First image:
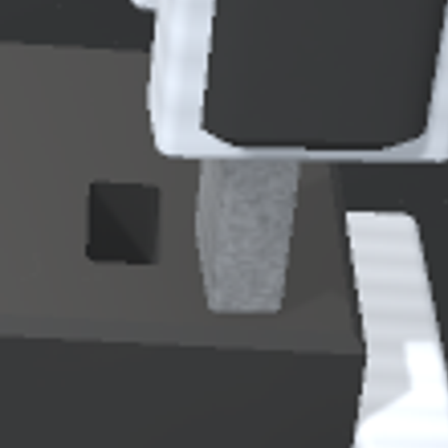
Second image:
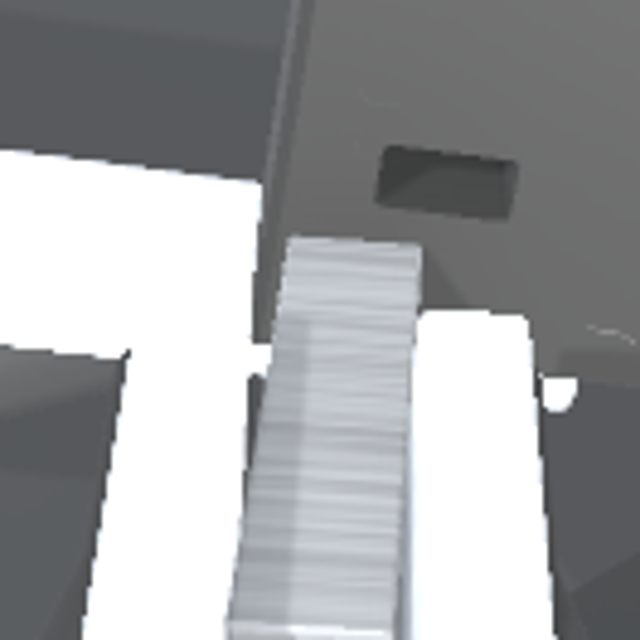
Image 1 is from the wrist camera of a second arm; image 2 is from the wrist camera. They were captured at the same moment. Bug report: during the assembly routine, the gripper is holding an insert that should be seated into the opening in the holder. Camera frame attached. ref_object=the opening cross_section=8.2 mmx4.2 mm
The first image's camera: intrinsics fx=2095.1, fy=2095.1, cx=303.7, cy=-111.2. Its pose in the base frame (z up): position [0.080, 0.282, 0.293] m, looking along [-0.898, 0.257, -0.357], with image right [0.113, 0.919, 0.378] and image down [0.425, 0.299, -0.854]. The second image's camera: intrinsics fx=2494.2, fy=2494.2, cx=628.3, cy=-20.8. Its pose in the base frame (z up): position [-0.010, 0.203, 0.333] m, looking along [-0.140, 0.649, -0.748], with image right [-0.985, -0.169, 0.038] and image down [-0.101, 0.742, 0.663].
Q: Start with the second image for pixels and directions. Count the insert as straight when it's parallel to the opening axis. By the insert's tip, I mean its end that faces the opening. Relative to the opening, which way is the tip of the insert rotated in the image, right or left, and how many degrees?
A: Right, 3 degrees
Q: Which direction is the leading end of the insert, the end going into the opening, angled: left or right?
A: right
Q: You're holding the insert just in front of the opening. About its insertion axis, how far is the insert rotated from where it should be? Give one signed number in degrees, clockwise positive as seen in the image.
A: -5°
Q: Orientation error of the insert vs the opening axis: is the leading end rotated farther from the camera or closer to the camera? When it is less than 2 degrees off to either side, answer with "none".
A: none
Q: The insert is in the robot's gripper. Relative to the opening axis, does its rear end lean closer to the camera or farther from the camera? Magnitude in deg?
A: closer, 1 degree
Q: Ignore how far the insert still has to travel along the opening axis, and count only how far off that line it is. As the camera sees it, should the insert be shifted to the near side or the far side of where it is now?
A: the near side
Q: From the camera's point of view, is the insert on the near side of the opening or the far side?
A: The far side.
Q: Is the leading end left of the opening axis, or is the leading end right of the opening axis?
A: left
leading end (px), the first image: x=236, y=270
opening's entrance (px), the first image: x=124, y=222
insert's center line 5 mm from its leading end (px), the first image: x=245, y=197
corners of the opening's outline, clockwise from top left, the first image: x=89, y=181, x=160, y=185, x=161, y=265, x=85, y=261
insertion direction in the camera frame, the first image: [-0.12, 0.90, 0.41]
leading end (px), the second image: x=353, y=266
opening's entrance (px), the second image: x=447, y=183
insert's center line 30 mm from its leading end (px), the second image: x=315, y=592
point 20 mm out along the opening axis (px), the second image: x=453, y=381
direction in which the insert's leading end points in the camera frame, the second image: [-0.04, -0.42, 0.90]
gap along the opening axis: 0 mm
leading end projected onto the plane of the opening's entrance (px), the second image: x=353, y=263
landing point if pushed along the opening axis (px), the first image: x=235, y=275
